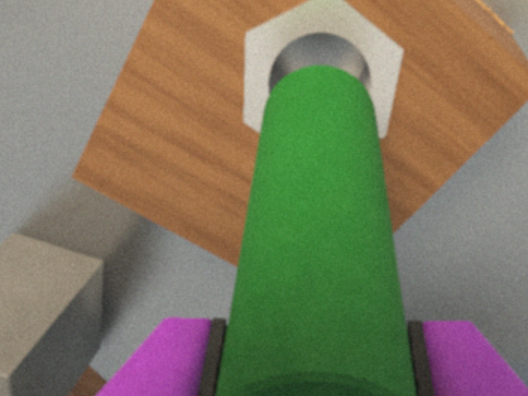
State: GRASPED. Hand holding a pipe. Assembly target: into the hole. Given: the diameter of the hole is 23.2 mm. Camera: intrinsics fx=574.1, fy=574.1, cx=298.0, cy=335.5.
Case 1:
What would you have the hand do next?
It's lined up and straight, so guide it straight in.
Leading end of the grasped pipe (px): (319, 123)
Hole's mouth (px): (319, 88)
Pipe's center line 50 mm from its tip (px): (317, 285)
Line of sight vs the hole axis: 22°
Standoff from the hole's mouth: 18 mm
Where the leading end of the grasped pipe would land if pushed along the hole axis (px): (319, 87)
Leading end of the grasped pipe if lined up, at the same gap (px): (319, 124)
